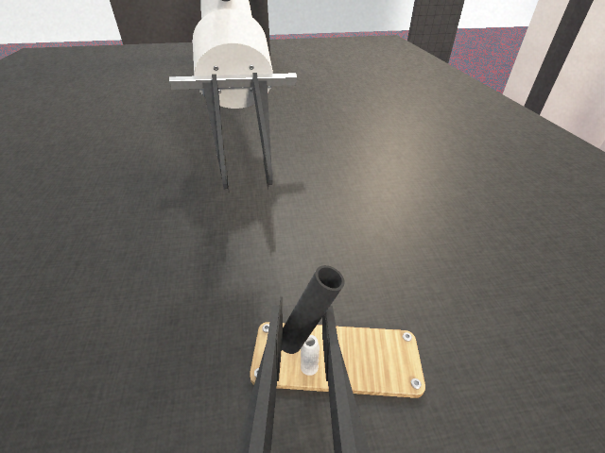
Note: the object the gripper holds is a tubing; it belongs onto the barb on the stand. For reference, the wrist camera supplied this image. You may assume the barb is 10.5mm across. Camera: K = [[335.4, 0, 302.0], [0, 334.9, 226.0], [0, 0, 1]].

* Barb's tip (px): (310,341)
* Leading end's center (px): (289,341)
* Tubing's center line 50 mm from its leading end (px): (326,283)
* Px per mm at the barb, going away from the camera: 1.7
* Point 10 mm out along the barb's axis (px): (310,331)
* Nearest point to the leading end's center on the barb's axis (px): (310,337)
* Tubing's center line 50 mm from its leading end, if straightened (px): (286,277)
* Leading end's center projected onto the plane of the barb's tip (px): (289,345)
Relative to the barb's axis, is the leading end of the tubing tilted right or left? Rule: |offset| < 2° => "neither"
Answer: Left
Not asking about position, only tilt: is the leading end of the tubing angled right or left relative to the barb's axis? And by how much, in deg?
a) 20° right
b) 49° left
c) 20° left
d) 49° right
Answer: c
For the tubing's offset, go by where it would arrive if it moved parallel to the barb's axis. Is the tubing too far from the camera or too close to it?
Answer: Too close to the camera, by 2.2 mm.
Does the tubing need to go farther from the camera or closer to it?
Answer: Farther from the camera, by 2.2 mm.
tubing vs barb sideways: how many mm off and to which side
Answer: 10.8 mm, left
